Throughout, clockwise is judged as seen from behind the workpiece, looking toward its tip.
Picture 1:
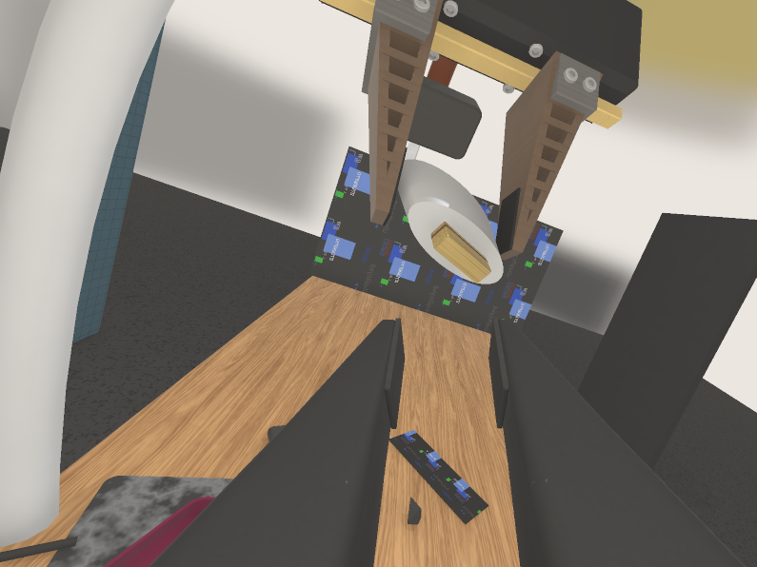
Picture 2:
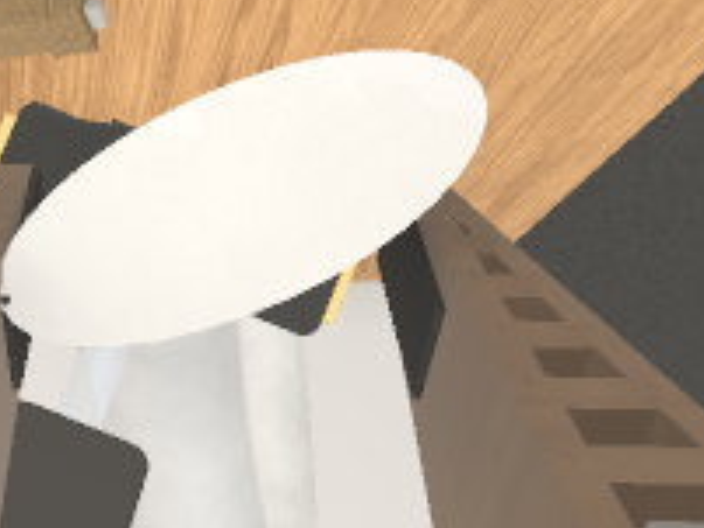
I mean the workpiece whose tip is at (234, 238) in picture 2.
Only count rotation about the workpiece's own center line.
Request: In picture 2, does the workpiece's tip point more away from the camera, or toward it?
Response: away
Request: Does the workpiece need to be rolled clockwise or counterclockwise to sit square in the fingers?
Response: clockwise
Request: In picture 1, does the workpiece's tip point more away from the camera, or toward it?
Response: toward
